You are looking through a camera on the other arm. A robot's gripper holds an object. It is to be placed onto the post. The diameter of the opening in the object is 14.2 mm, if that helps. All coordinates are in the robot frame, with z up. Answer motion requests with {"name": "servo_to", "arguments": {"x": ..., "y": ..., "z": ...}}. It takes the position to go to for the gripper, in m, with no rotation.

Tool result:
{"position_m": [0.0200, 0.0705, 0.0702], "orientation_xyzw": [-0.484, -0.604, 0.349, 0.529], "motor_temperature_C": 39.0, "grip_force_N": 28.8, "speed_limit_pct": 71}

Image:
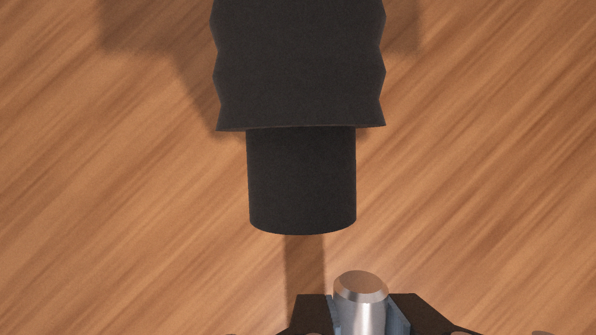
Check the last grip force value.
28.8 N
